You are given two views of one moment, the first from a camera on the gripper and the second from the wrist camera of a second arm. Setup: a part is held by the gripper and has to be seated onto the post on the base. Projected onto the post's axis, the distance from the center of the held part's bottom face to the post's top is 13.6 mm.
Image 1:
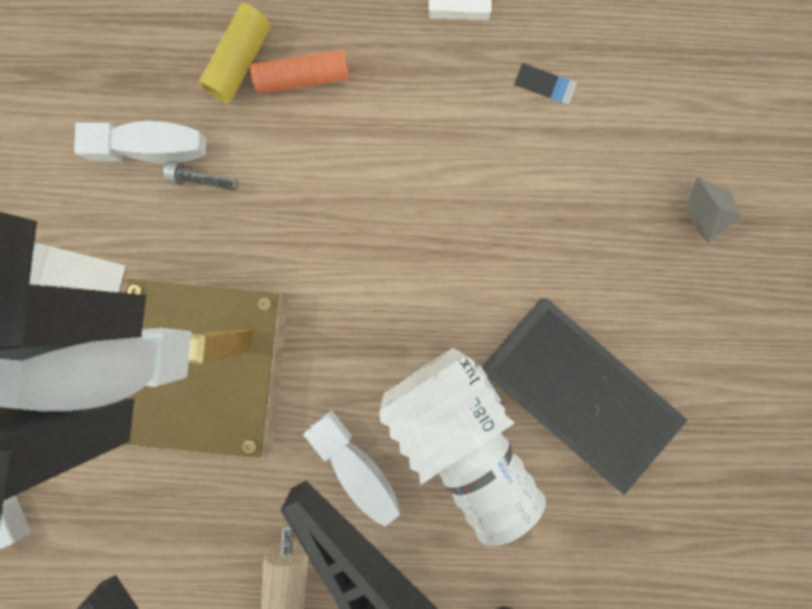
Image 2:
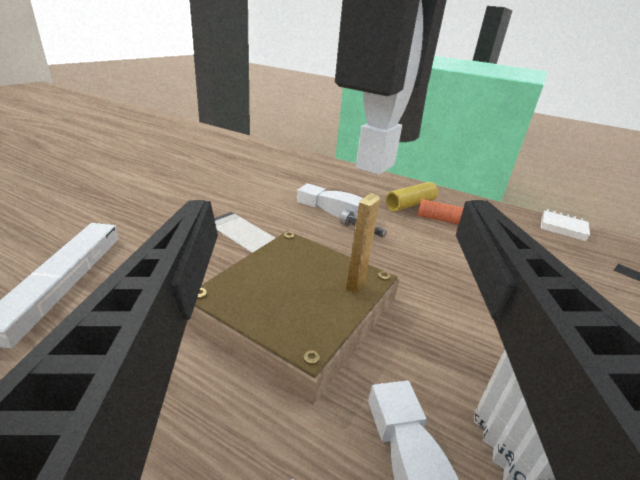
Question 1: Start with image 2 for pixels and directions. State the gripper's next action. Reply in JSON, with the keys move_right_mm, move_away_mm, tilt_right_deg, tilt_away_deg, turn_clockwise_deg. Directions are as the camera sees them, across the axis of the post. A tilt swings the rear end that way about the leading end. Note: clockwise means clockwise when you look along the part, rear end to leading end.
{"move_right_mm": 0.0, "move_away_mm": 0.0, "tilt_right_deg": 0, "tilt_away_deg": 0, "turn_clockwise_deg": 0}
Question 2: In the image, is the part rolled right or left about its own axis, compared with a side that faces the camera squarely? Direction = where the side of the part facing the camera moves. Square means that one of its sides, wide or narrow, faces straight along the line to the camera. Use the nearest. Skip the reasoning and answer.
Left
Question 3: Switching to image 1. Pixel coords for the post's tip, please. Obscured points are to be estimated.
[193, 349]
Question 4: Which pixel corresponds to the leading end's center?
[173, 352]
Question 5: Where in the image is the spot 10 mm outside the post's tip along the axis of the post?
[179, 351]
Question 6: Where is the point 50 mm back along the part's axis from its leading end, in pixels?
[42, 374]
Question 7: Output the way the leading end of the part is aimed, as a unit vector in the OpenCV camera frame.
[-0.01, 0.02, 1.00]
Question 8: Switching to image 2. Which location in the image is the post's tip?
[370, 196]
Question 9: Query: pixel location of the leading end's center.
[375, 166]
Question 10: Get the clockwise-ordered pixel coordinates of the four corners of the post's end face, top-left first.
[362, 198], [370, 192], [378, 195], [369, 201]
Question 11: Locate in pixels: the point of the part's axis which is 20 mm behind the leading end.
[383, 116]
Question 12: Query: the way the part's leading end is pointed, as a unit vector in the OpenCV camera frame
[-0.08, 0.85, 0.52]
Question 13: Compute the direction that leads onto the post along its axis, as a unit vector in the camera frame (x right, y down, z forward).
[-0.08, 0.85, 0.52]
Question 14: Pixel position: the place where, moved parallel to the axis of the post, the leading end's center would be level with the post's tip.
[370, 196]
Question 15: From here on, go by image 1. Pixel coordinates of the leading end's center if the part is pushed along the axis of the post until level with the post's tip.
[193, 349]
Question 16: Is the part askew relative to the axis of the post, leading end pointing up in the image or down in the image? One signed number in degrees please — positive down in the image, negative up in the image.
0
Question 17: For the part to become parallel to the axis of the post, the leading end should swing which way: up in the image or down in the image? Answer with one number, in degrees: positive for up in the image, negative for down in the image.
0
